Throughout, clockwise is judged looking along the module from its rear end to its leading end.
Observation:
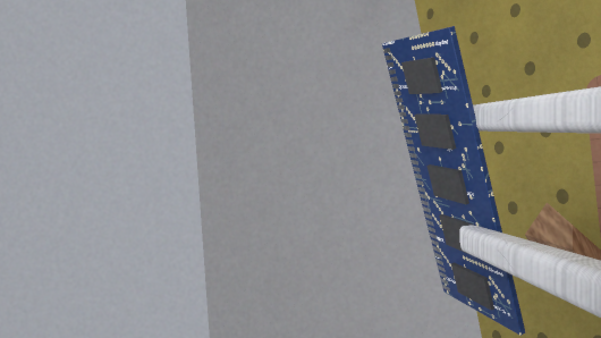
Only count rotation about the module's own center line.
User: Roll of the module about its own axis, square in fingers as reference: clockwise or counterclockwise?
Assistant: counterclockwise

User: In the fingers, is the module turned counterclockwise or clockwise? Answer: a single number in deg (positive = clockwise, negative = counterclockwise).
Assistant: -17

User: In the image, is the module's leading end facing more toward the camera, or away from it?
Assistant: away
